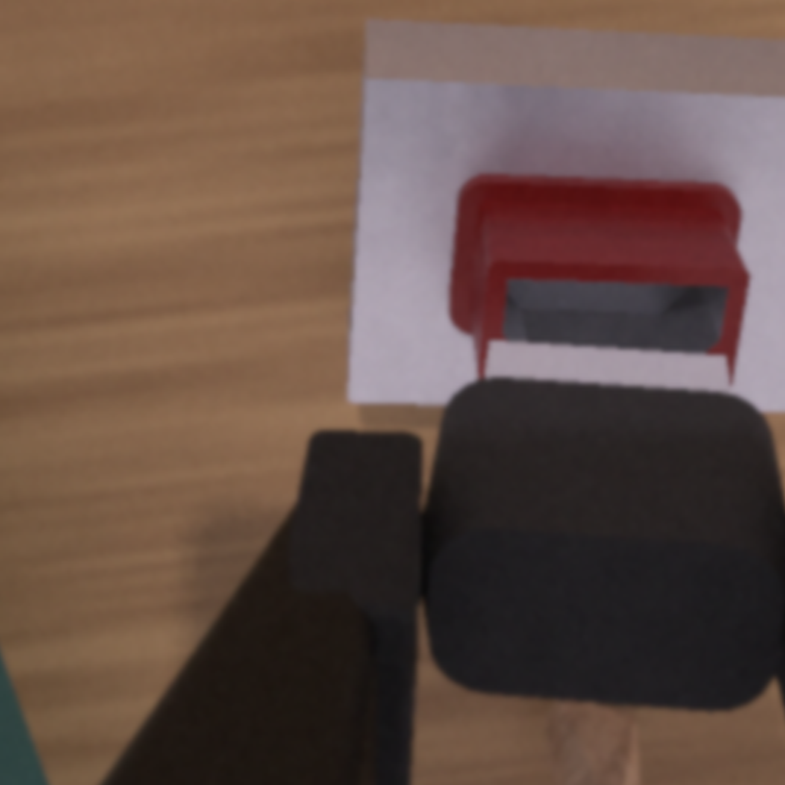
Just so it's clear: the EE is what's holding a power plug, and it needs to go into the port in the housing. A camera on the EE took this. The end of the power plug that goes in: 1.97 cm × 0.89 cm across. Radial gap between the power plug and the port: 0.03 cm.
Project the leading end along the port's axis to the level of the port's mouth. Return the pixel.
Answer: x=587, y=329

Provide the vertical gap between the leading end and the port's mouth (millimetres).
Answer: 10.3 mm

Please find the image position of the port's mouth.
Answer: x=613, y=328

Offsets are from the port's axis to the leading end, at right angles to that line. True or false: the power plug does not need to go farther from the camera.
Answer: False

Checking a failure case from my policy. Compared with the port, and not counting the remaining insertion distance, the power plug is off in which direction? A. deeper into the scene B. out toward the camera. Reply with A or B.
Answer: B

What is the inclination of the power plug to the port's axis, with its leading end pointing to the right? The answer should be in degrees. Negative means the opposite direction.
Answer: 7

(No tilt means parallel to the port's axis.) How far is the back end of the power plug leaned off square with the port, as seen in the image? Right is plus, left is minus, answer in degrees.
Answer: -7°

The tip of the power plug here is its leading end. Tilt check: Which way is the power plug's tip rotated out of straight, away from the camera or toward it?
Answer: The tip is rotated 7° away from the camera.

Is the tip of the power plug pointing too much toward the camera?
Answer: No

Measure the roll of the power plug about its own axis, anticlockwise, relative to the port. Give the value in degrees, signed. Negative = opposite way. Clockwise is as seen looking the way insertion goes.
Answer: 3

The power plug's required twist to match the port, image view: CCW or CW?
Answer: CW

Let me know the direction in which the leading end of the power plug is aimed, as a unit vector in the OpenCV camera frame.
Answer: [0.07, -0.30, 0.95]

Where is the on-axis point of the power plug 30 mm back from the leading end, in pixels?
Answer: x=603, y=619

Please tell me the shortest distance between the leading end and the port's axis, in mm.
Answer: 2.4 mm
